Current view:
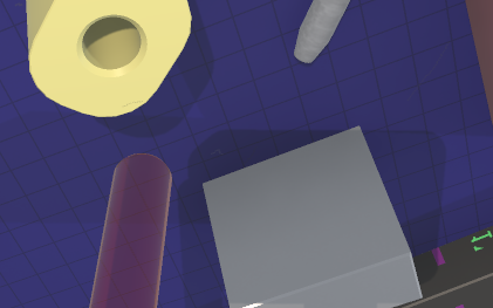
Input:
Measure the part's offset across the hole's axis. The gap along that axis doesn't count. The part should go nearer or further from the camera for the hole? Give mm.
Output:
Nearer, 1.4 mm.

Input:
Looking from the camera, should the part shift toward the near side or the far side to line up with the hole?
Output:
Near side

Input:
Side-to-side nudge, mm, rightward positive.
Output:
-2.2 mm

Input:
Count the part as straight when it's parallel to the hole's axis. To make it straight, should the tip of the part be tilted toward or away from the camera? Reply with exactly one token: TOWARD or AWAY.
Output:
TOWARD

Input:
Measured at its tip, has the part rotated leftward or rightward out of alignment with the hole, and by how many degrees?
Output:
Rightward, 11°

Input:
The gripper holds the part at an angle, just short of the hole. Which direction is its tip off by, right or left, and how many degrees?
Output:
Right, 11 degrees

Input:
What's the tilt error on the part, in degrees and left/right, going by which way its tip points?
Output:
11° right
